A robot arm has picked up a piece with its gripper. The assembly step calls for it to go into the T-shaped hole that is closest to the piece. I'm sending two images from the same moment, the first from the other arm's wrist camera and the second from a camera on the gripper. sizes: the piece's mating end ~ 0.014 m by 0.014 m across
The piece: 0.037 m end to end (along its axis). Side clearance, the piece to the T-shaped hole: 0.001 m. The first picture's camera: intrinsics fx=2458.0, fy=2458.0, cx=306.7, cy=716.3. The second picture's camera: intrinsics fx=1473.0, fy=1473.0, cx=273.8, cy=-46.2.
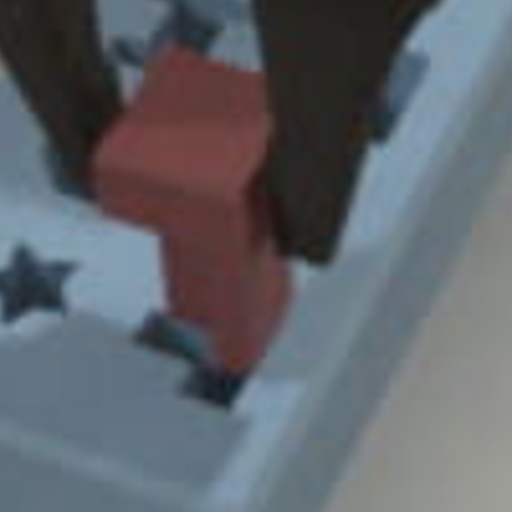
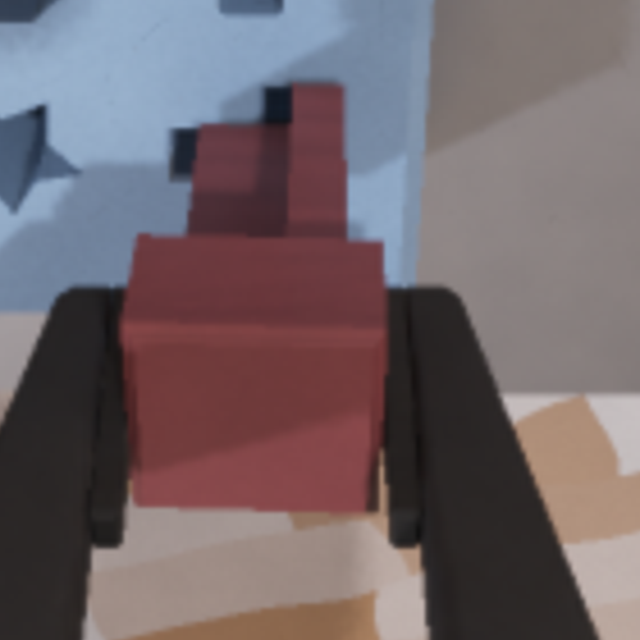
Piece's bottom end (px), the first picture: (223,324)
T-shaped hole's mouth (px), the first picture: (199,343)
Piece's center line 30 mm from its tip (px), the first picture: (208,162)
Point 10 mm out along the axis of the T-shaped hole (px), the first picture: (195,293)
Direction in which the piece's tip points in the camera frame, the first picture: [0.03, 0.50, 0.86]
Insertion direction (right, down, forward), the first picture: [0.01, 0.49, 0.87]
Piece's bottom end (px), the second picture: (272,138)
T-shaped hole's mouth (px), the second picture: (252,155)
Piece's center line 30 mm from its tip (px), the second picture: (258,359)
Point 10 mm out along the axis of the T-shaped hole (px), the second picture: (249,219)
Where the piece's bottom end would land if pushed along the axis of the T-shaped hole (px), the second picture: (272,130)
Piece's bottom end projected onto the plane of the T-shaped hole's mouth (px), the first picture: (223,331)
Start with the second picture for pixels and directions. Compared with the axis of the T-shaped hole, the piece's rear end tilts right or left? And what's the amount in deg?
Left, 2°
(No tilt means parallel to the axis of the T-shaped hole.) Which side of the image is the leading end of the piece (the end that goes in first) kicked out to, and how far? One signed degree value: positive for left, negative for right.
-2°
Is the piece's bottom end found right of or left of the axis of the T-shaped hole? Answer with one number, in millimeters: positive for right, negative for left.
2
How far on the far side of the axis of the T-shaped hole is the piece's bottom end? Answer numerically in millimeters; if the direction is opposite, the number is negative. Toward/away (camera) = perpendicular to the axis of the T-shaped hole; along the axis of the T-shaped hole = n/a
-3
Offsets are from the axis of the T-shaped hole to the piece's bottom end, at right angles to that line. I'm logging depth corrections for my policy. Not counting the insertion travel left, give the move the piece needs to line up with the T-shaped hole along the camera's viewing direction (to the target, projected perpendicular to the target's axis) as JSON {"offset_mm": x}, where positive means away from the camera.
{"offset_mm": 3}
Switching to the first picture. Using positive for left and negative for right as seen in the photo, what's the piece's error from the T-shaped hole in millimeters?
-3 mm
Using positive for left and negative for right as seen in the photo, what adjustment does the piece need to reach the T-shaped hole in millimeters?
+3 mm
